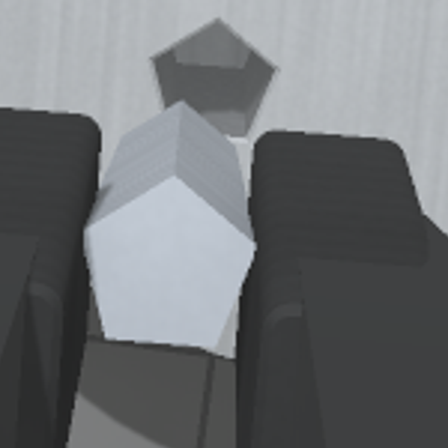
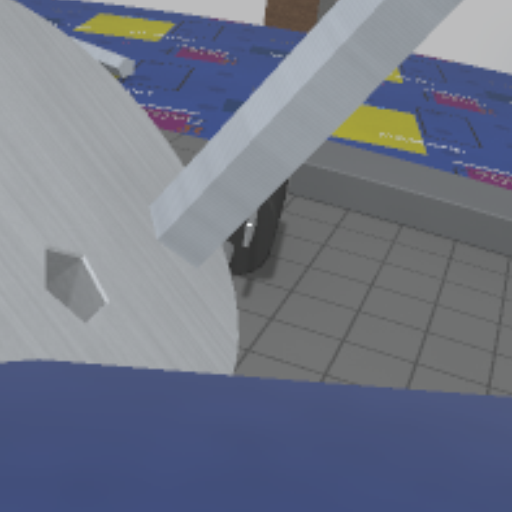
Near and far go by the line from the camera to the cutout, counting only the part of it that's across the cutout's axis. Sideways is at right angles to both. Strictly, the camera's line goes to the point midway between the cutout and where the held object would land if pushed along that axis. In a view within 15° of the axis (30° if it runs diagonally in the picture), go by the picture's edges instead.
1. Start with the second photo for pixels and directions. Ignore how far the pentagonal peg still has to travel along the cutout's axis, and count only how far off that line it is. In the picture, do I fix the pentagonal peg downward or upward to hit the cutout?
Fix it upward in the picture.
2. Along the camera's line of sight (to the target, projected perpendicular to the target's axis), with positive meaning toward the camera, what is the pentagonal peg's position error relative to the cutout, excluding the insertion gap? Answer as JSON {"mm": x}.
{"mm": 2.7}
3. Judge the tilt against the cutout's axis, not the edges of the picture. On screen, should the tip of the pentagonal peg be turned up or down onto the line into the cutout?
up
